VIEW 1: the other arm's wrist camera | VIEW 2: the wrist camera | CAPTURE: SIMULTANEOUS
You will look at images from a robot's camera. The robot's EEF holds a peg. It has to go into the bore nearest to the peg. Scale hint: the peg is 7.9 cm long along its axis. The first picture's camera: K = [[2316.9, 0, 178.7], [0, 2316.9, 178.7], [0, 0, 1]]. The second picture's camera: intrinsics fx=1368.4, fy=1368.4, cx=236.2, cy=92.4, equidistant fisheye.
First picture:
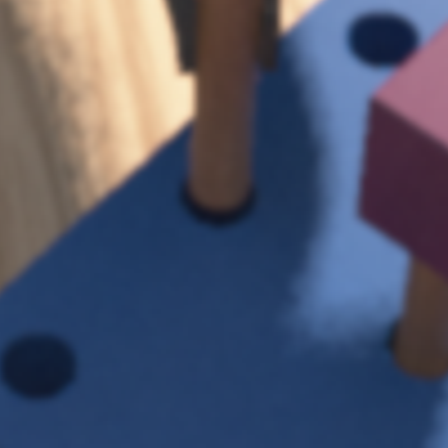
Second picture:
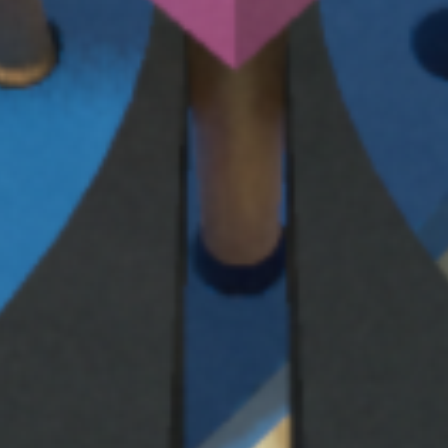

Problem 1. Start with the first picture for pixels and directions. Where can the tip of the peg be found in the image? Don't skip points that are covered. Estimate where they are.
(219, 187)
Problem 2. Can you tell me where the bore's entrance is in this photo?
(219, 194)
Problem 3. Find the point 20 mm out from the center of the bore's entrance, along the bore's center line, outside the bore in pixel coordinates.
(221, 106)
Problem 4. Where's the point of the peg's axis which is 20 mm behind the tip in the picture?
(223, 98)
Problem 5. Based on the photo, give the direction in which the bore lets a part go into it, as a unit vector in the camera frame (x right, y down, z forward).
[0.00, 0.57, 0.82]
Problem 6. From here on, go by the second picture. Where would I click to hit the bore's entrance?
(240, 251)
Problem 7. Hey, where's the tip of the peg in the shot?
(240, 232)
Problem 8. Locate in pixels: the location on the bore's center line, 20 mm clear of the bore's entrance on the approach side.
(240, 171)
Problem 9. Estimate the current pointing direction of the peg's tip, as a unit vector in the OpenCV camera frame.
[0.01, 0.47, 0.88]
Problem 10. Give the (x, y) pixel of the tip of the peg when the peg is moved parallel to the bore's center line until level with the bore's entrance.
(240, 243)
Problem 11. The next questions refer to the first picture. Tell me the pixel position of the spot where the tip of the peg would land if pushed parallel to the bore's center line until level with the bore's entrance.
(219, 199)
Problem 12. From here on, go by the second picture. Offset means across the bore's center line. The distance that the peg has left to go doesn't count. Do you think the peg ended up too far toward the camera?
No
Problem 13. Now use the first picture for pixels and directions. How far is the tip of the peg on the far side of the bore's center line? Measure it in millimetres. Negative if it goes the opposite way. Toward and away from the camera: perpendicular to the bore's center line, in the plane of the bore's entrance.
-0.9
